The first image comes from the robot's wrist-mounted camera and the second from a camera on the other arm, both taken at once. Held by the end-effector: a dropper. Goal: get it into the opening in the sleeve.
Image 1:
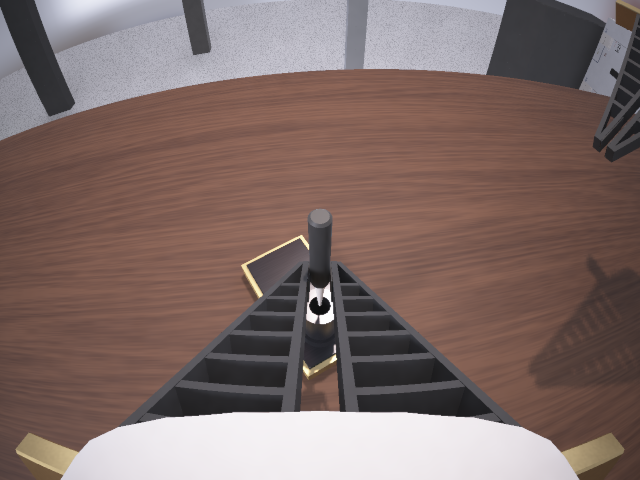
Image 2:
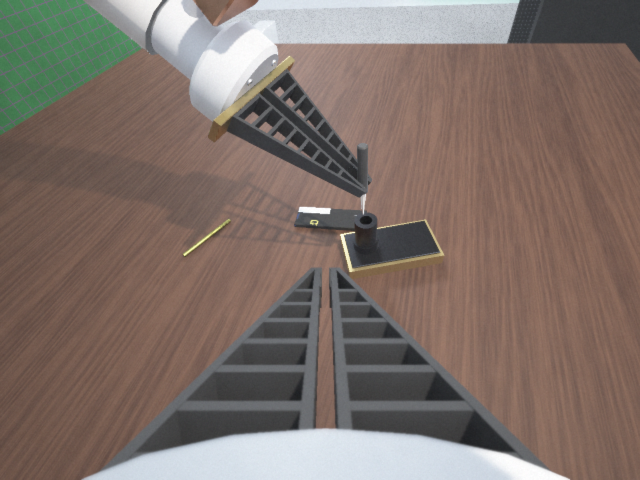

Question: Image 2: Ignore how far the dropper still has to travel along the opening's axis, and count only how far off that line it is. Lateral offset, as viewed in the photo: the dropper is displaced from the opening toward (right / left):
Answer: Left
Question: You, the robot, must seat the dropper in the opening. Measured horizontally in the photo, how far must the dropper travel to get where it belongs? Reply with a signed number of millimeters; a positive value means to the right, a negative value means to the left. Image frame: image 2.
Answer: +2.7 mm
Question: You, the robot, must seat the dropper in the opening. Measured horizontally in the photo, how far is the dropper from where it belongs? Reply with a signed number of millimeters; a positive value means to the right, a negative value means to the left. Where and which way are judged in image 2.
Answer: -2.7 mm
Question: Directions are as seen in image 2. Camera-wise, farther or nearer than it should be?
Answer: Farther
